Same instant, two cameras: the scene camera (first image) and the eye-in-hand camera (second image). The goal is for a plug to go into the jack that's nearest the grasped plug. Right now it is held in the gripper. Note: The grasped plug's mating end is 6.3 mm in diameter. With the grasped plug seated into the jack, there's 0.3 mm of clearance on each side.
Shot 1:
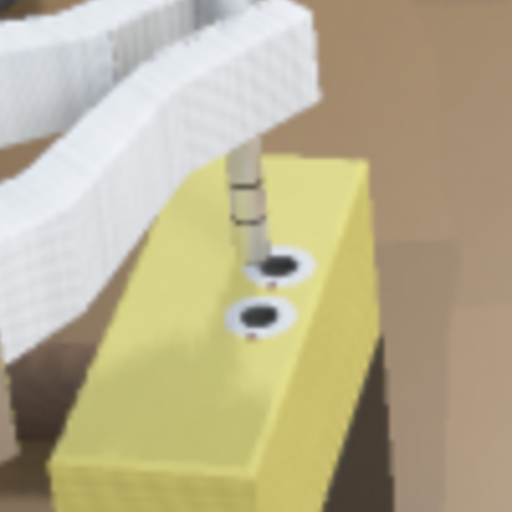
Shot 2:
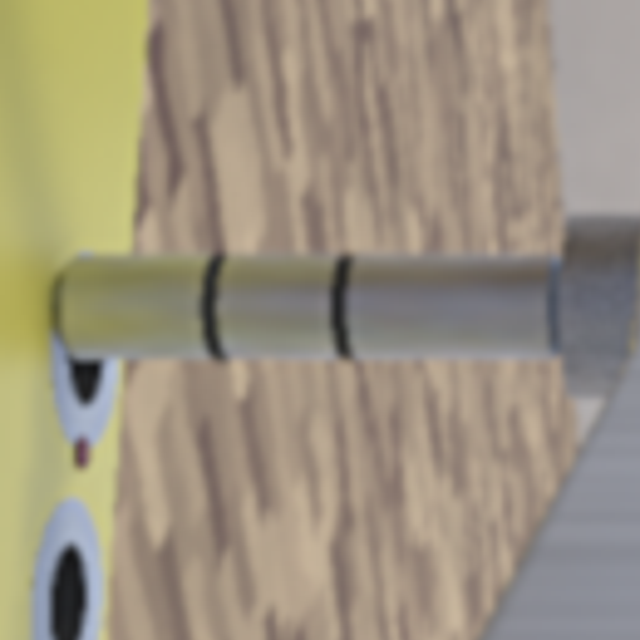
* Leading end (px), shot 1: [253, 258]
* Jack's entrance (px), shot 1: [279, 266]
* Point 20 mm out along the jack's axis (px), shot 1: [270, 170]
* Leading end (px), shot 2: [63, 306]
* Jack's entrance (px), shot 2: [86, 350]
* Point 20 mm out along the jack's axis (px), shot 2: [412, 348]
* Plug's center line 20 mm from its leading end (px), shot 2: [401, 306]
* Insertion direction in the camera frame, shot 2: [-1.00, 0.01, -0.01]
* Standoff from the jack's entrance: 0.2 mm
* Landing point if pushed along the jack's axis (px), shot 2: [61, 306]
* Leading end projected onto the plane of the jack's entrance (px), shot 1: [253, 259]
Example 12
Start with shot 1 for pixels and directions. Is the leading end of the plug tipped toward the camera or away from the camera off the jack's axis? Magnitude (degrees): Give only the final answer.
0°
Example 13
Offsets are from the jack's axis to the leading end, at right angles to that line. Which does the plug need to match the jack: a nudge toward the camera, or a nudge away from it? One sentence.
It needs a nudge toward the camera.
